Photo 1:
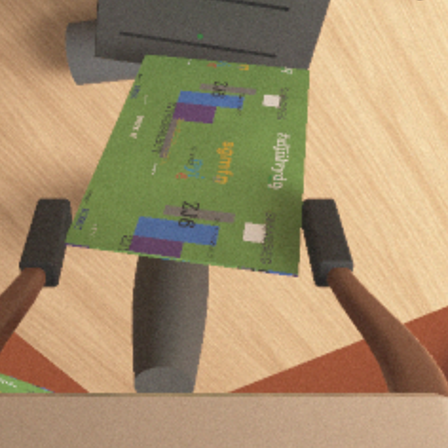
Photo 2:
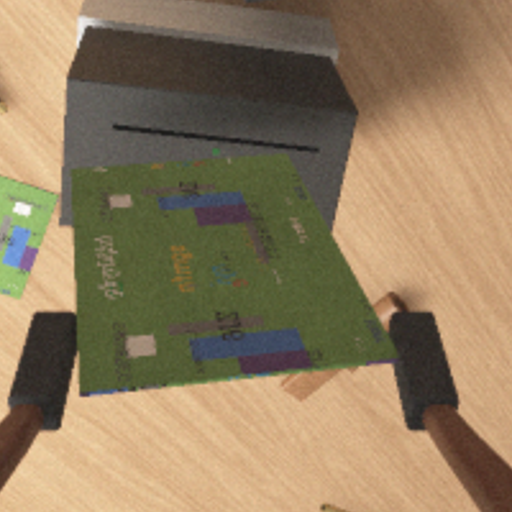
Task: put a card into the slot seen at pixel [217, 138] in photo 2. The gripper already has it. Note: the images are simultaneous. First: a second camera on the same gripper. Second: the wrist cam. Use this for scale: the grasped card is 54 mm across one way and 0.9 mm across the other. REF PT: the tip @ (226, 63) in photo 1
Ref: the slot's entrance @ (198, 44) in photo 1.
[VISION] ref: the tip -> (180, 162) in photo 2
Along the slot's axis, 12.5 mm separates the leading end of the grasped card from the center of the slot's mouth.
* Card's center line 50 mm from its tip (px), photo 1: (202, 159)
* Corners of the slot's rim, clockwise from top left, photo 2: (116, 124), (316, 147), (315, 152), (116, 129)
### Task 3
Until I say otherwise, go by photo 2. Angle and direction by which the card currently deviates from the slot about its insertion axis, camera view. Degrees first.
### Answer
8° counterclockwise
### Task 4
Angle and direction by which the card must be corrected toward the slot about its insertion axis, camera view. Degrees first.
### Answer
8° clockwise
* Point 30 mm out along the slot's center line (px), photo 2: (222, 186)
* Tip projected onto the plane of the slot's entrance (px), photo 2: (180, 143)
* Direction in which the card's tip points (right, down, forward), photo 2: [-0.17, -0.50, 0.85]
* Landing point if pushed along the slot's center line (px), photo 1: (226, 42)
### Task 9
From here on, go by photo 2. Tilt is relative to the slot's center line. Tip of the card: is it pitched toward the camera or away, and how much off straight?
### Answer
Toward, 2°
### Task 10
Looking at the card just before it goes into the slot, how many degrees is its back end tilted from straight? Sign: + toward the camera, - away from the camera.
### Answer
-2°
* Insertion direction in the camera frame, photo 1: [0.05, -0.66, 0.75]
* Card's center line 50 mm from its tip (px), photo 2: (211, 265)
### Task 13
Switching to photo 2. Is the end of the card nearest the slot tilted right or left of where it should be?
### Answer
left
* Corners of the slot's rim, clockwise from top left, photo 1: (122, 31), (274, 54), (273, 57), (122, 35)
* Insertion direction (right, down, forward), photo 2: [-0.05, -0.49, 0.87]
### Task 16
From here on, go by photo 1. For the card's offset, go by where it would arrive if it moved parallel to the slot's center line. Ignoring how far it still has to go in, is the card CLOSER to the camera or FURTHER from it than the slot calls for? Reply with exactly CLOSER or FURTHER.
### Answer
CLOSER
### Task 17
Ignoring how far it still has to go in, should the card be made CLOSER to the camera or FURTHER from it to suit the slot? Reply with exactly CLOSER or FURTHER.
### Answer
FURTHER
